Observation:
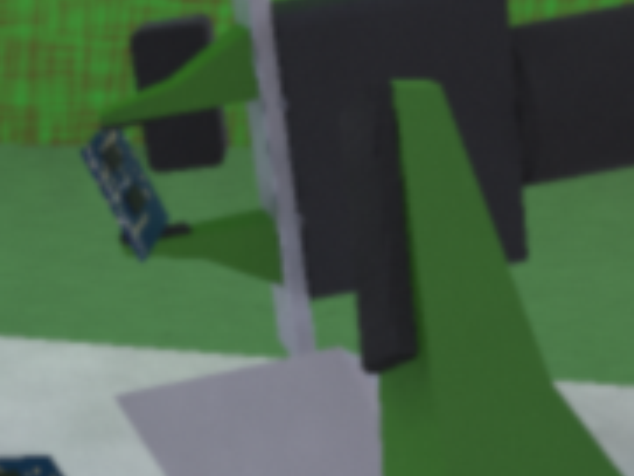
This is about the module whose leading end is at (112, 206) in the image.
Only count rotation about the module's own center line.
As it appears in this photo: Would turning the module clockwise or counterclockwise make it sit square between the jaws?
clockwise
